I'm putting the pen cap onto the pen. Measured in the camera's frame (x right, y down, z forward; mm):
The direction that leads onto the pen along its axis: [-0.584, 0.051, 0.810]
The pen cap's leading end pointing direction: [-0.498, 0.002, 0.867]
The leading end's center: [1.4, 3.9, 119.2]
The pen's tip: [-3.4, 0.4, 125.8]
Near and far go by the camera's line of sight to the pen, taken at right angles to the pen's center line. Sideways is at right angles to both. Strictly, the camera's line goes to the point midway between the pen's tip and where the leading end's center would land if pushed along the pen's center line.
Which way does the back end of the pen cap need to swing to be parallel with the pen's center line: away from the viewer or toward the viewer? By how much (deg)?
6° away

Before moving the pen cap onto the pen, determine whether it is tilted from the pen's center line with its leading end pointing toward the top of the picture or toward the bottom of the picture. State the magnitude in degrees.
3° up

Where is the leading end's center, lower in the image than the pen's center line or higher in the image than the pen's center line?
Lower
